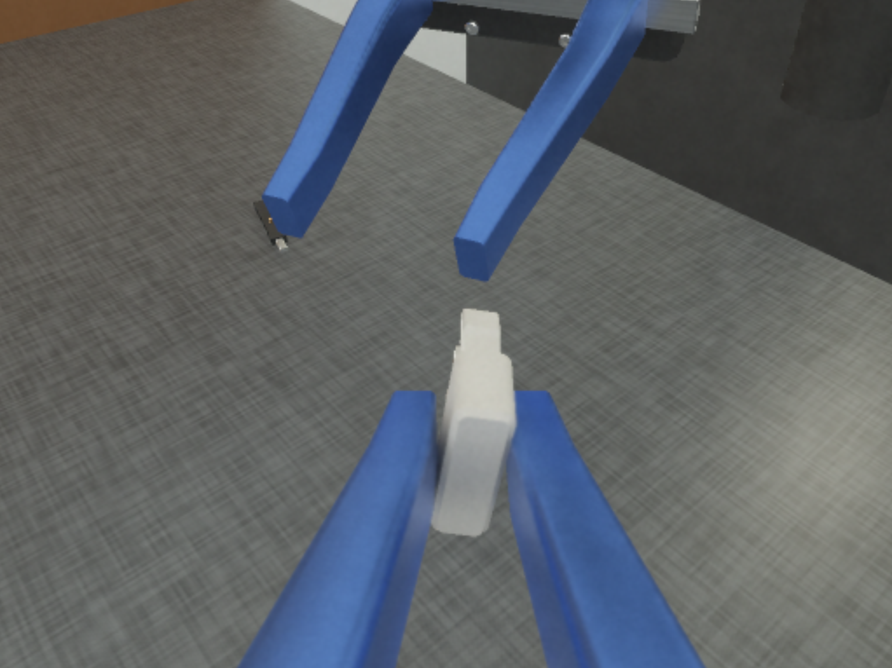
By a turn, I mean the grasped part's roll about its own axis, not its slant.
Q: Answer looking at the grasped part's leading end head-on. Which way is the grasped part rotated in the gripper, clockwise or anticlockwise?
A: anticlockwise

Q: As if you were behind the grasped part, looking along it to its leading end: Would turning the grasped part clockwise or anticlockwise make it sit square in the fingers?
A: anticlockwise

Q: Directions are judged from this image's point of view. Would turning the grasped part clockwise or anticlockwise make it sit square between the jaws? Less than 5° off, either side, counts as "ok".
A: anticlockwise

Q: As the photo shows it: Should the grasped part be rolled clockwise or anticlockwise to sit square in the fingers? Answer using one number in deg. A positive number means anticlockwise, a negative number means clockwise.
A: 10
